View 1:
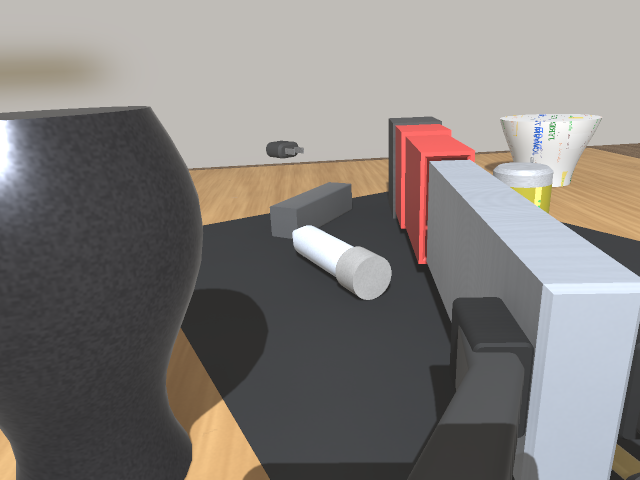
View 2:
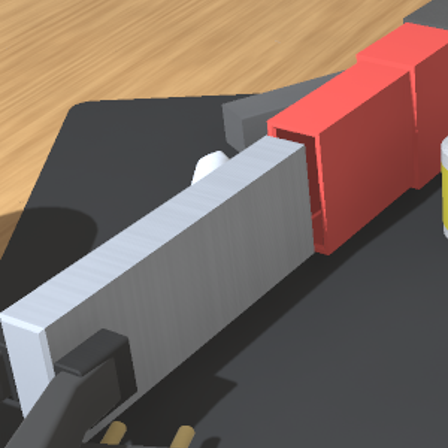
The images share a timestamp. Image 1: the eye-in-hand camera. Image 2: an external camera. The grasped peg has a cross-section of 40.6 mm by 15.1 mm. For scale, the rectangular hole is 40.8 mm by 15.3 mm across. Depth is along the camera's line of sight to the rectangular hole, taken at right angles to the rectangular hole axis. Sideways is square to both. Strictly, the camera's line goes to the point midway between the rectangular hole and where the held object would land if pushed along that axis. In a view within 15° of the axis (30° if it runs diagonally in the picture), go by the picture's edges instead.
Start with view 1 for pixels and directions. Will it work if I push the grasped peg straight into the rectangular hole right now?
Yes. It's lined up and straight, so push it straight in.
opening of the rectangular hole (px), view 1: [445, 209]
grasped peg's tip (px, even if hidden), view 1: [446, 211]
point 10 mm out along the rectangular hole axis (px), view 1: [450, 216]
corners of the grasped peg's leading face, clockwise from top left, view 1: [431, 163], [466, 162], [461, 257], [429, 257]
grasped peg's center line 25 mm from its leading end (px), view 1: [460, 231]
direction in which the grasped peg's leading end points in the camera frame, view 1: [0.07, -0.32, 0.94]
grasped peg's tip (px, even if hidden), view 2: [292, 193]
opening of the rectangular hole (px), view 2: [298, 189]
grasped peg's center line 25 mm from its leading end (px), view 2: [246, 228]
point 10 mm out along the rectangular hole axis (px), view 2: [280, 202]
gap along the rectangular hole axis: 3 mm
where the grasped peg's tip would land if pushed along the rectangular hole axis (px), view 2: [298, 189]
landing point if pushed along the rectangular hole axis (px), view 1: [445, 209]
